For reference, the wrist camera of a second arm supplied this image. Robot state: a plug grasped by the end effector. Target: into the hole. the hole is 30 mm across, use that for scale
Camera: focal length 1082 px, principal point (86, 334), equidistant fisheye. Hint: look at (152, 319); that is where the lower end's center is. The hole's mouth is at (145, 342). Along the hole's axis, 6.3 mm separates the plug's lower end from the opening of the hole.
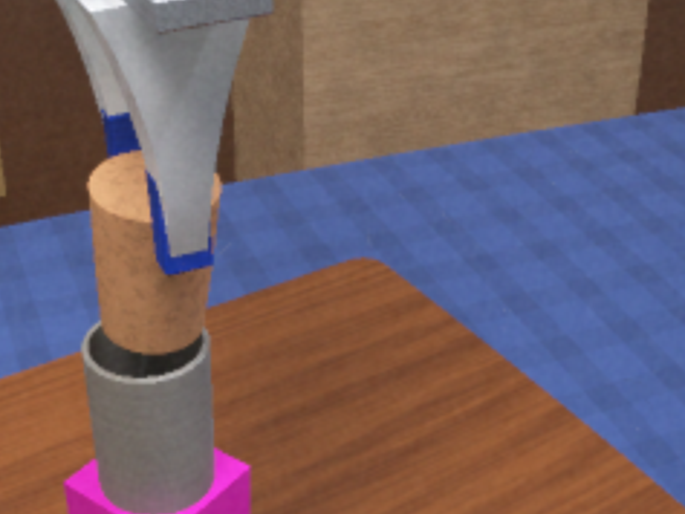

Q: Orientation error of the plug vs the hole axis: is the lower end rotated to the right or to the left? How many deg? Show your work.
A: Lower end at (152, 319)
20 mm back along its center line: (153, 256)
If it were straight, that would be at (146, 252)
The difference has a component of 6.4 px to the right
At about 4.11 px/mm, that's 6.4 / 4.11 = 1.6 mm
Its top leans asin(1.6 / 20) = 5° that way, so its lower end points to the left
=> 5° left
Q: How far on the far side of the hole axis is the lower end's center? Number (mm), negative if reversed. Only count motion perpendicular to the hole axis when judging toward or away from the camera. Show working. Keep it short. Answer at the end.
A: Lower end at (152, 319), hole at (145, 342)
Gap along the axis ≈ 6.3 mm
Pushed straight in, it lands at (154, 339)
Its miss has a component of 2.0 px further from the camera
Scale that way ≈ 2.27 px/mm
Offset = 2.0 / 2.27 = 0.9 mm
=> +0.9
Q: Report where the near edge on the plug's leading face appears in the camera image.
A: (155, 353)
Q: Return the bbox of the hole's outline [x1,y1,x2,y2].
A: [88, 309, 203, 377]
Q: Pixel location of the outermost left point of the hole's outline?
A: (87, 347)
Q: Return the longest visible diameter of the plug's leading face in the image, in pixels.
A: 104
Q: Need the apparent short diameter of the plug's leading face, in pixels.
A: 67
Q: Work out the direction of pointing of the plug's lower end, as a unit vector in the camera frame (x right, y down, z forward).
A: [0.03, 0.75, 0.66]
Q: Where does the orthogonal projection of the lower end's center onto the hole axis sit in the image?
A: (143, 322)
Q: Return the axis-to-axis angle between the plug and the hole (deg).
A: 7
